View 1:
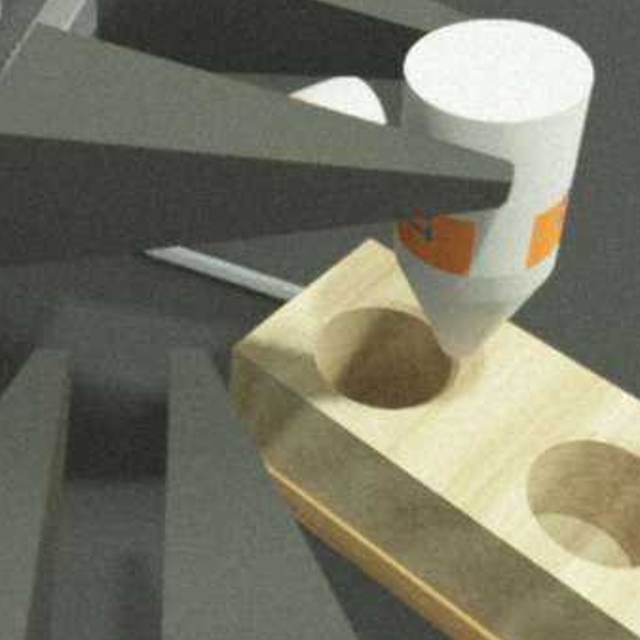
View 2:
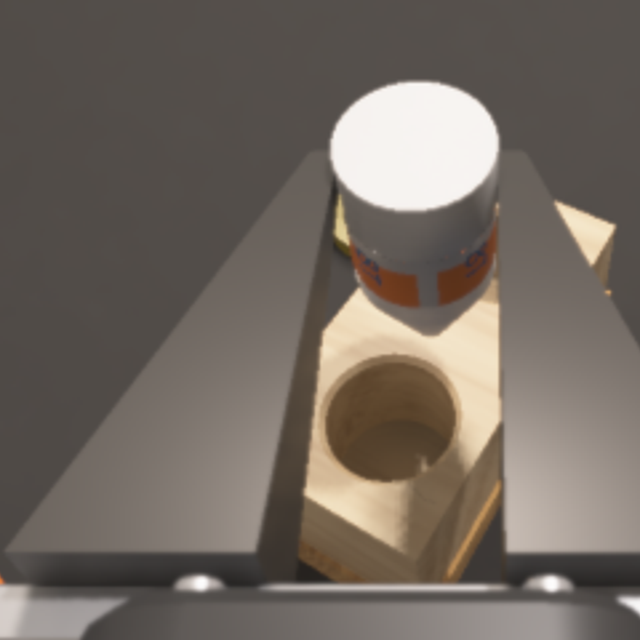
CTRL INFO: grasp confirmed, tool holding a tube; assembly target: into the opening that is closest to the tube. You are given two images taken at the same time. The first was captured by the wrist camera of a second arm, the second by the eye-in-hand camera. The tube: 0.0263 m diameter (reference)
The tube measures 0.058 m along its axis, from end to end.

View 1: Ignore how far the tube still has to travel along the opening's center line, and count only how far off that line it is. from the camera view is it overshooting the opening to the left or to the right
to the right

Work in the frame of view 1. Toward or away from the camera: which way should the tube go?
Away from the camera

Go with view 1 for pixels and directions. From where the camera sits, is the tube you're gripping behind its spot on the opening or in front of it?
In front

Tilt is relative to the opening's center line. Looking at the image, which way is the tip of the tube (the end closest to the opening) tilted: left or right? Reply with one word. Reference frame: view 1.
right

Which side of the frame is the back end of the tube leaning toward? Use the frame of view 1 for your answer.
Left
